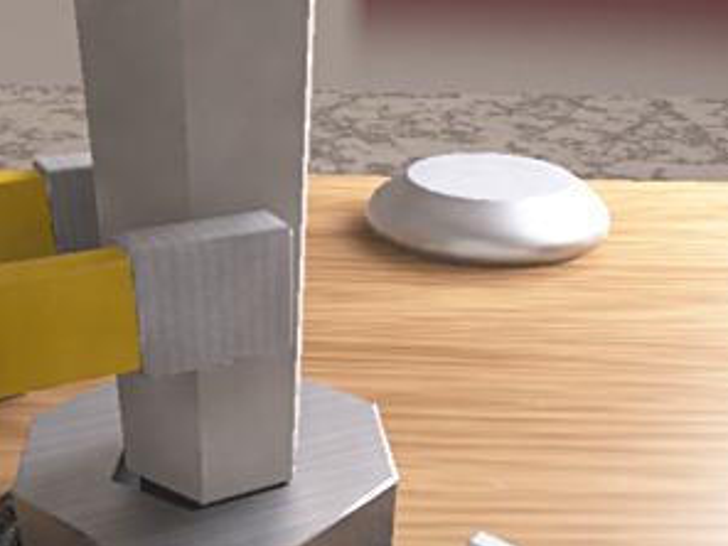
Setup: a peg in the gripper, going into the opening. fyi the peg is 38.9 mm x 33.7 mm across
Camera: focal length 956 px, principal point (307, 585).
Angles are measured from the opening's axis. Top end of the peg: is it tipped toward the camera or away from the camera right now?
toward

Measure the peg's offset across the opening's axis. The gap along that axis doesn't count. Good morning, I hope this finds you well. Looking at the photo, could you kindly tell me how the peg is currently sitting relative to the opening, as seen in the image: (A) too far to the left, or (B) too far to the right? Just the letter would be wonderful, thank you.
B
